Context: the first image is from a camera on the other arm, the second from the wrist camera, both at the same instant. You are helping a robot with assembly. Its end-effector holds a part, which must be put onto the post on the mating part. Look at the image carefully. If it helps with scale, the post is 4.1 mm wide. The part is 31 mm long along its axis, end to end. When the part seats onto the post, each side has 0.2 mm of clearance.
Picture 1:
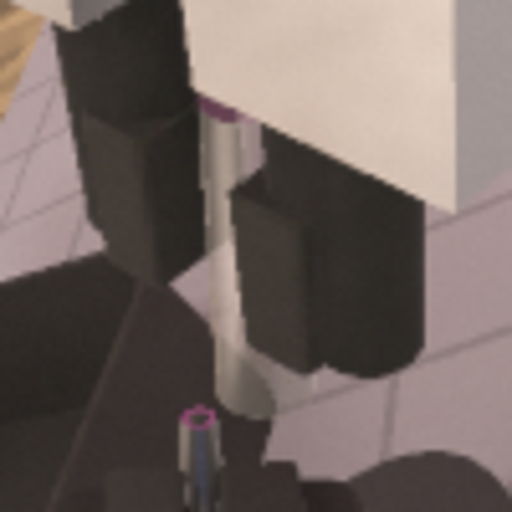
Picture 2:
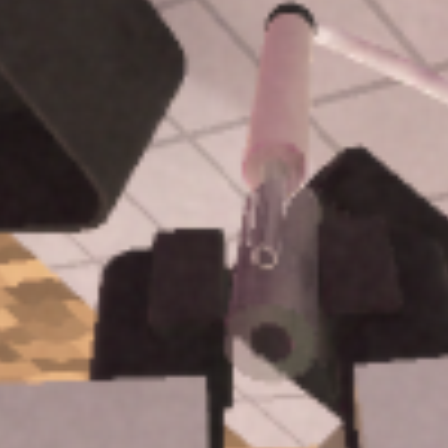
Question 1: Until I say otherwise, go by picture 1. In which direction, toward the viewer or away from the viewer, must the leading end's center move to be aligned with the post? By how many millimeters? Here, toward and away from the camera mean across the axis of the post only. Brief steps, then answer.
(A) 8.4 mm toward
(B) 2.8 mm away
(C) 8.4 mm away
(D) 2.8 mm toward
Picture 1: leading end at (266, 391), post at (198, 417)
Picture 2: leading end at (282, 211), post at (265, 258)
Let g be the gap along the axis, d the offset away from picture 1's camera, and s the offset to the right in picture 1
s ≈ 6.4 mm
In picture 1 it looks 2.2 mm out along the axis: 0.79 g + 0.61 d - 0.02 s = 2.2
In picture 2 it looks -5.8 mm out along the axis: 0.44 g - 0.52 d - 0.73 s = -5.8
Solving: g = 0.8 mm, d = 2.8 mm
Answer: D
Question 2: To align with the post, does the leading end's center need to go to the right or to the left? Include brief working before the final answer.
Leading end at (266, 391), post at (198, 417)
Gap along the axis ≈ 0.7 mm
Pushed straight on, it lands at (266, 397)
Its miss has a component of 68.0 px to the right
Scale that way ≈ 10.7 px/mm
Offset = 68.0 / 10.7 = 6.4 mm
Answer: Left
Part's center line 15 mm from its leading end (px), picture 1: (259, 257)
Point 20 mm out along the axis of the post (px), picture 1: (189, 233)
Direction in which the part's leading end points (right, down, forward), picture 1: [0.06, 0.89, 0.45]
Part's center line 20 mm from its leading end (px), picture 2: (275, 292)
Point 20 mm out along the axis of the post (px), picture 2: (256, 338)
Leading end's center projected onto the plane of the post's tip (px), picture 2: (282, 208)
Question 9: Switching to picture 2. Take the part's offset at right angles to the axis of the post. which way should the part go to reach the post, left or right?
left
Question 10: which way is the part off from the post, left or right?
right
